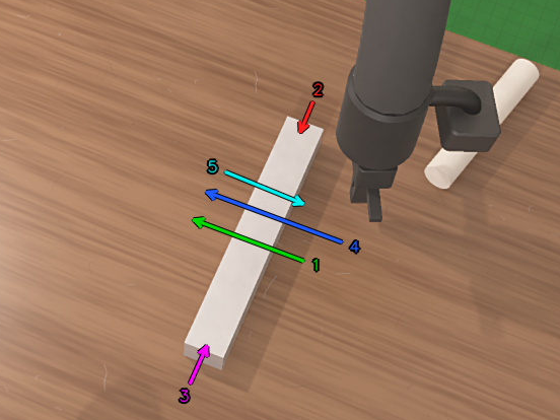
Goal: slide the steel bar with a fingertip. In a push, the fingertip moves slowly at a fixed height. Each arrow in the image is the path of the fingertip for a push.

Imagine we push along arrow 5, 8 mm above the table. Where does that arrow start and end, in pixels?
From (226, 172) to (302, 203)

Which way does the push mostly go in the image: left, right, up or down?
right

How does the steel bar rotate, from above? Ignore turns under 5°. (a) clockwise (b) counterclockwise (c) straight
a
